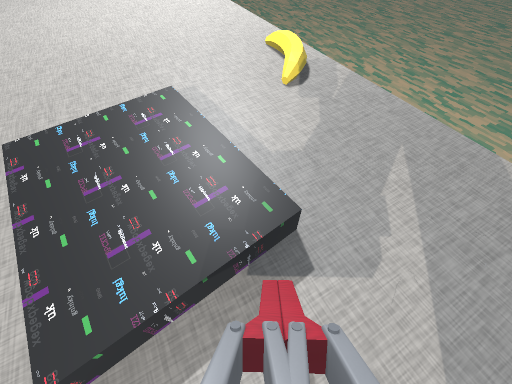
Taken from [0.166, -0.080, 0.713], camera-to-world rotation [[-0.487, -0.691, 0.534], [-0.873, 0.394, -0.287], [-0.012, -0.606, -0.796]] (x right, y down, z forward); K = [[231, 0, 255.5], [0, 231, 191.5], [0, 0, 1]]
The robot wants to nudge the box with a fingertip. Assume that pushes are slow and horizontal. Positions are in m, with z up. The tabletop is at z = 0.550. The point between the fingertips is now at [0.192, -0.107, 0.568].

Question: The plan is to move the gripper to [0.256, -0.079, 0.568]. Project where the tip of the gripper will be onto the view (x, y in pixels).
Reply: [194, 228]

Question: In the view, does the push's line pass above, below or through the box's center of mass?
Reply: Through it

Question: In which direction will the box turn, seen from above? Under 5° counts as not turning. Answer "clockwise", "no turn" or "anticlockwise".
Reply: no turn
